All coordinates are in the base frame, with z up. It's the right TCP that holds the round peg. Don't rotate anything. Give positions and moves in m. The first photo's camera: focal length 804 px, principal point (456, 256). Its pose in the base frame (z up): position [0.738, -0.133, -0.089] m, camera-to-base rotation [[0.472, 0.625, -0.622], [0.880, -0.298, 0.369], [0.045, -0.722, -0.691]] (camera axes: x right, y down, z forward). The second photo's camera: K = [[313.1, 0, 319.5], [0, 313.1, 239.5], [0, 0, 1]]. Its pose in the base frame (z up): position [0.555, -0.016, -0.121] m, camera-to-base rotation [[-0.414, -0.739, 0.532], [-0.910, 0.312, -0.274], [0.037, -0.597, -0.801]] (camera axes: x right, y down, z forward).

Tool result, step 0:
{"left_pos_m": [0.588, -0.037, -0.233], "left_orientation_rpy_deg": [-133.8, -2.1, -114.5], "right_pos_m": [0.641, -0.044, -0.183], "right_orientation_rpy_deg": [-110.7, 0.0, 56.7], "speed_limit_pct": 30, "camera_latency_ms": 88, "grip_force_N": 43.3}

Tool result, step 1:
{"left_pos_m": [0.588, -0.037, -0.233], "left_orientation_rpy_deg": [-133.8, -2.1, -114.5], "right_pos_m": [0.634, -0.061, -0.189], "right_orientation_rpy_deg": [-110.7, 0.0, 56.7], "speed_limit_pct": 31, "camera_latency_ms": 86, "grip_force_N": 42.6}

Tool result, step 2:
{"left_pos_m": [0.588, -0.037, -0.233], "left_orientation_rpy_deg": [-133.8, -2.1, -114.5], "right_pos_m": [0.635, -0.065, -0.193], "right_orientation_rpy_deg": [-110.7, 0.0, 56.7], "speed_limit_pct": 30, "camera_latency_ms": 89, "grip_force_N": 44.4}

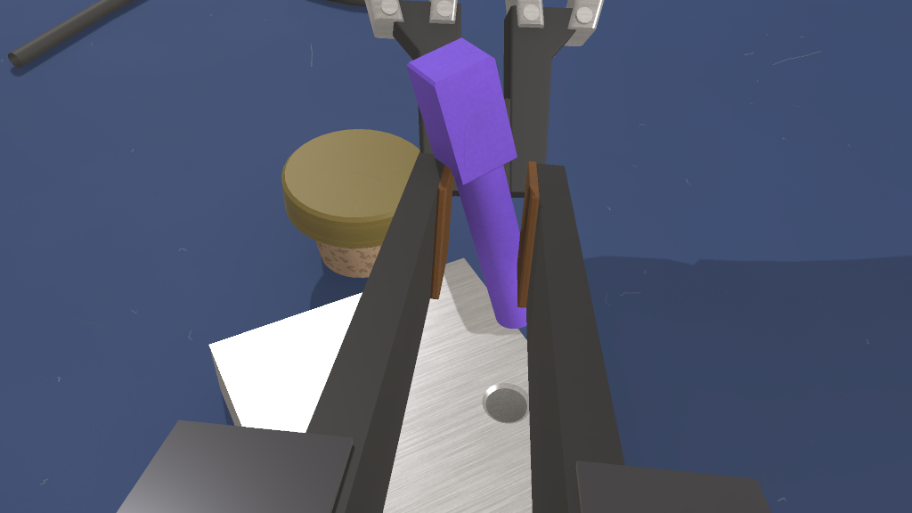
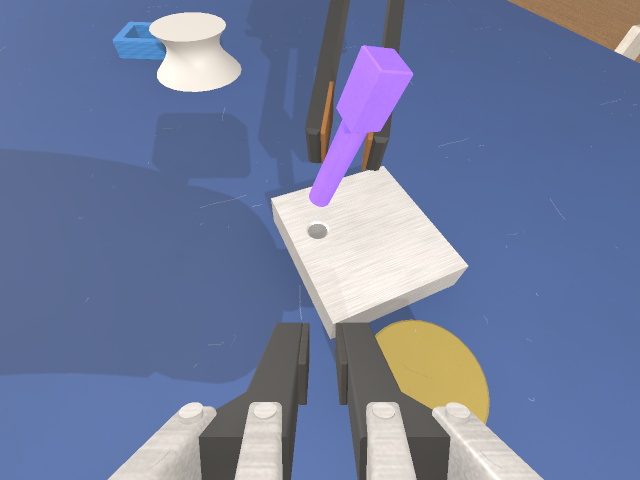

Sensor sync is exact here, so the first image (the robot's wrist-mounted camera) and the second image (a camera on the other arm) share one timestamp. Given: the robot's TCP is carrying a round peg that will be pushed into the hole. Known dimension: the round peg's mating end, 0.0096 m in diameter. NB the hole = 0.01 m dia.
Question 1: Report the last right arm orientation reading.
[-110.7, 0.0, 56.7]
